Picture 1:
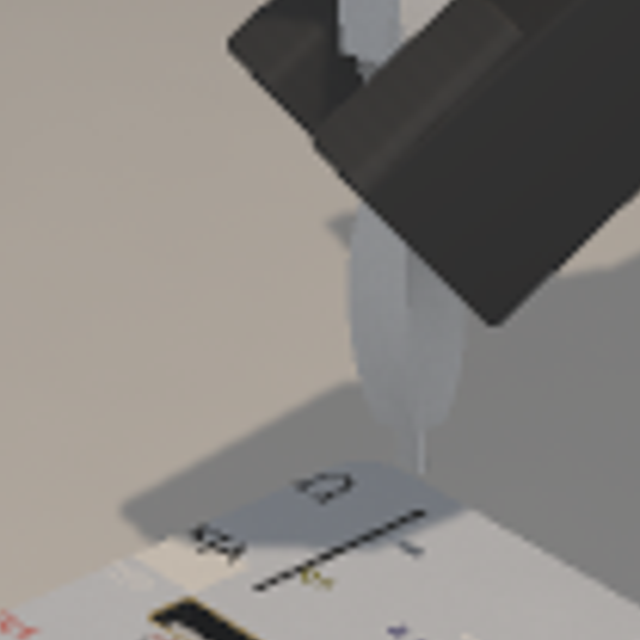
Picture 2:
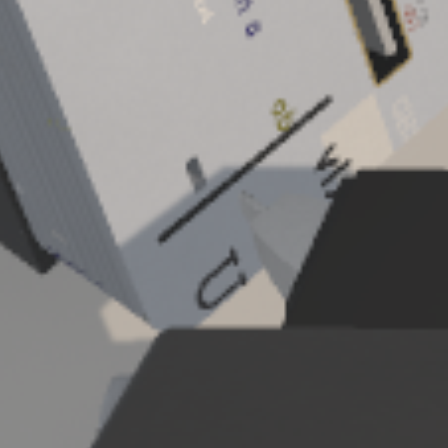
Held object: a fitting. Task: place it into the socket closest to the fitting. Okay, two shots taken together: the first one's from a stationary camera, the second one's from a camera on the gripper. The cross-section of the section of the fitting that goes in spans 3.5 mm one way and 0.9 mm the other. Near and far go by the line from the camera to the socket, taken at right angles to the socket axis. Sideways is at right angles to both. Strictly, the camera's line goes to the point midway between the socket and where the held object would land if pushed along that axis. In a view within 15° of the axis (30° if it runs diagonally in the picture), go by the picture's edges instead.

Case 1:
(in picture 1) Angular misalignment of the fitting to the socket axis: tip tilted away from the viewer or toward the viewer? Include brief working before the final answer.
If it were straight, the fitting would be seen about 59° from end-on
It's seen about 65° from end-on
Its rear end leans 65 - 59 = 6° away from the viewer, so its tip points toward the viewer
Final answer: Toward
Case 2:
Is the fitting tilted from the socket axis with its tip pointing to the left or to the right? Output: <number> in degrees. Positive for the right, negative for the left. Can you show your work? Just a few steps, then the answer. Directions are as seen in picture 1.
Tip at (411, 466)
30 mm back along its center line: (402, 164)
If it were straight, that would be at (431, 178)
The difference has a component of 30.6 px to the left
At about 11.23 px/mm, that's 30.6 / 11.23 = 2.7 mm
Its rear end leans asin(2.7 / 30) = 5° that way, so its tip points to the right
Final answer: 5
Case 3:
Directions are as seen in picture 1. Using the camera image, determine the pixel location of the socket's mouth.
(406, 546)
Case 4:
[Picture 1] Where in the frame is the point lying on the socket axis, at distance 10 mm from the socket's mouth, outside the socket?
(413, 455)
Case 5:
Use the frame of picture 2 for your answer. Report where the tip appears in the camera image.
(244, 204)
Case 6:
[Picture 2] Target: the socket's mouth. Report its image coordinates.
(196, 174)
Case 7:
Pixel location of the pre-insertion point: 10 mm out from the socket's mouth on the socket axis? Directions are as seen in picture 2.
(251, 208)
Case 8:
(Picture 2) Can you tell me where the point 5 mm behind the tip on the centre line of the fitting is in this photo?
(274, 227)
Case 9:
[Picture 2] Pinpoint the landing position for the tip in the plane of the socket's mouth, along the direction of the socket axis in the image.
(196, 175)
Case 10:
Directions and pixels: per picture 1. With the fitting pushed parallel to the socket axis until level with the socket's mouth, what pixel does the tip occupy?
(406, 546)
